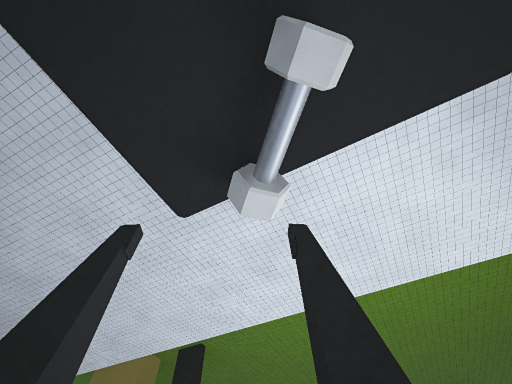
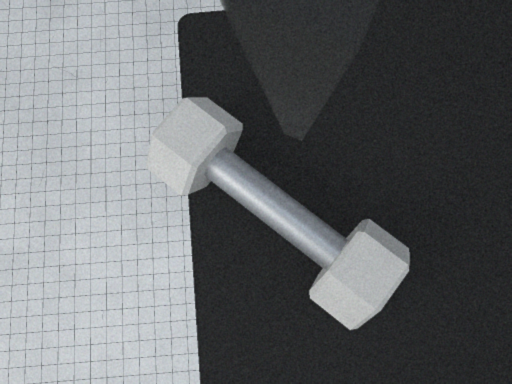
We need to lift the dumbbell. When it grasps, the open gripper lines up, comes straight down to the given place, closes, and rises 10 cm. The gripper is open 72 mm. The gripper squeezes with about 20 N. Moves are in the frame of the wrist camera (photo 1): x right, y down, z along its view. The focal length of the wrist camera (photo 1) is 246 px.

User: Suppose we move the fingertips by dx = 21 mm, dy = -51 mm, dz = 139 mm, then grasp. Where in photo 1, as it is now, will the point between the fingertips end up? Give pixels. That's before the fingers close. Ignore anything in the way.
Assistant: [257, 161]

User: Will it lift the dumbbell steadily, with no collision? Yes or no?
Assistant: No

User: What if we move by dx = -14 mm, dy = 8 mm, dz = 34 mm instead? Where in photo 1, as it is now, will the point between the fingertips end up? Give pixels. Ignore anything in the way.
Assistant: [202, 232]

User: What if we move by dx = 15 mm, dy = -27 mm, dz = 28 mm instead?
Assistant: [247, 176]
